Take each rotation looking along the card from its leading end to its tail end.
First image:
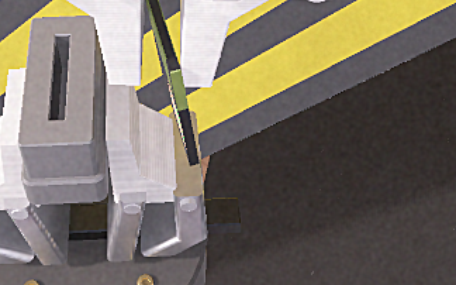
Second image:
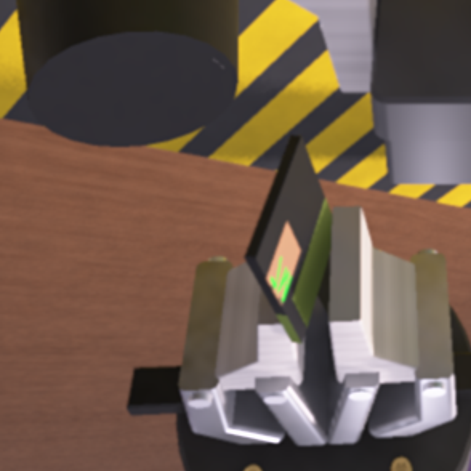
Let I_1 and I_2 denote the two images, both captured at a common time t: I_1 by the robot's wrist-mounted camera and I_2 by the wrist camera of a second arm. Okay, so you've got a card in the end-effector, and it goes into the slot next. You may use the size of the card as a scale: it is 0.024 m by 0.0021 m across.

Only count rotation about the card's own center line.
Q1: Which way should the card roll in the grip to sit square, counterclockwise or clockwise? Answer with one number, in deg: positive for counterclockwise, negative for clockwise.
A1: 15
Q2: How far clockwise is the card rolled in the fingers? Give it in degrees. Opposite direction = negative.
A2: 15
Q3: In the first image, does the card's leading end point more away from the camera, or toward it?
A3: Away
